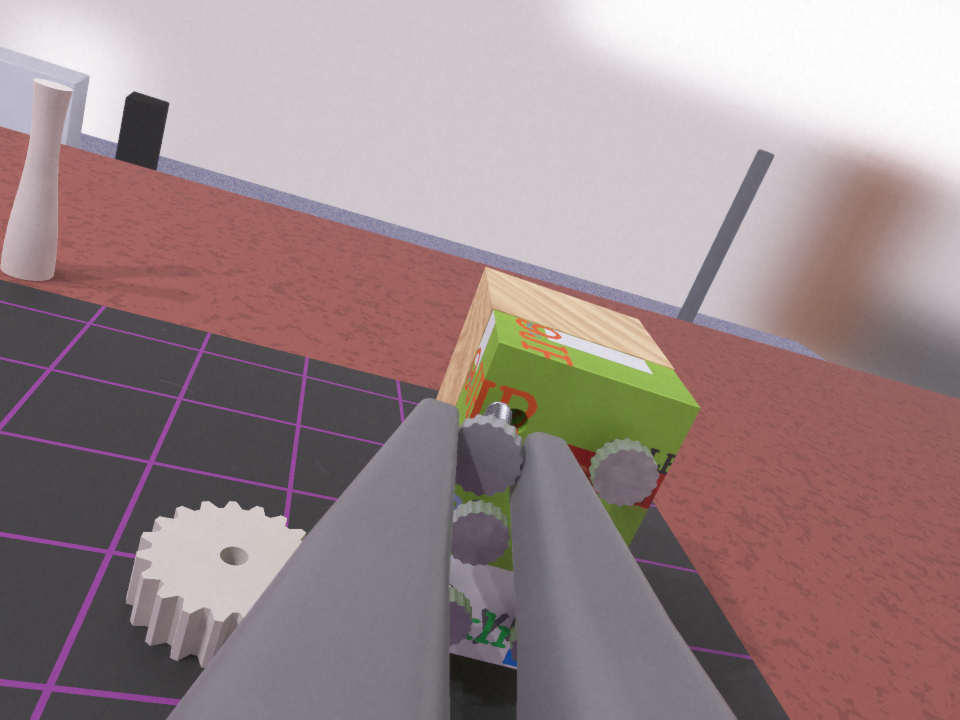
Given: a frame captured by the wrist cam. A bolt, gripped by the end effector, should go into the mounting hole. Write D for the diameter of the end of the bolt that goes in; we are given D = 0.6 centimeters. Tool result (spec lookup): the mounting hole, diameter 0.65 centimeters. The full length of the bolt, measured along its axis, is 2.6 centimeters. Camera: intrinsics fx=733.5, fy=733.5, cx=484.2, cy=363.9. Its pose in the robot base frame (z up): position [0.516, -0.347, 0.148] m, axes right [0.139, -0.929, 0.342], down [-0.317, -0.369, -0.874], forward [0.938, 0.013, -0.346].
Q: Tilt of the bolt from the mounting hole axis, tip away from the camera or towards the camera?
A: away
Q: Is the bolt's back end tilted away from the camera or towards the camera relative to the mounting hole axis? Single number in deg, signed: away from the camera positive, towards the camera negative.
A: -9
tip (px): [498, 414]
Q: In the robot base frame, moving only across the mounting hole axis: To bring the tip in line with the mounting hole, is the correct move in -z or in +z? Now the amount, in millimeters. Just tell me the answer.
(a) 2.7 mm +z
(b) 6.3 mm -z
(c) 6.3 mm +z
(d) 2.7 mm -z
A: d
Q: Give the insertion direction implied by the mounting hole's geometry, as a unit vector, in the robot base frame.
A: [0.98, 0.19, 0.00]
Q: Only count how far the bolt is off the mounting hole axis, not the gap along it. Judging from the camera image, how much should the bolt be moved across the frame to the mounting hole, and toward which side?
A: 3.0 mm toward the right
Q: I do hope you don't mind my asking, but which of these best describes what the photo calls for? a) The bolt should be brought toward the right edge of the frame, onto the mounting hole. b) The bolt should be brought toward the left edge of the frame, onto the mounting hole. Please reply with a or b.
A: a
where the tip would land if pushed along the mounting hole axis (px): [497, 404]
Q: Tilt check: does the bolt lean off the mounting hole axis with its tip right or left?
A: right
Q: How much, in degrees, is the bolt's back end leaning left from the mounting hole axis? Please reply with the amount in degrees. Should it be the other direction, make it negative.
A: 9
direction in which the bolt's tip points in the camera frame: [0.13, -0.26, 0.96]
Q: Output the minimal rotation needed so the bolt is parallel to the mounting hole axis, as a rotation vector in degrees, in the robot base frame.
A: [1, -4, 12]
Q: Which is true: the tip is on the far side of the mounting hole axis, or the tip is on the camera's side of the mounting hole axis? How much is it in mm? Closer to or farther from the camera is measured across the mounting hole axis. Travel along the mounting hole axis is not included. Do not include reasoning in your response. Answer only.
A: camera's side, 4.7 mm
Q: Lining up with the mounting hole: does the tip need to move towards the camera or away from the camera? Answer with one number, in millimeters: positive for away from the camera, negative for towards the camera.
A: 4.7
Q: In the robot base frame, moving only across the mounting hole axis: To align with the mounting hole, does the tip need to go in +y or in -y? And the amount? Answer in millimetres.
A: -y, 4.8 mm
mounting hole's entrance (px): [513, 421]
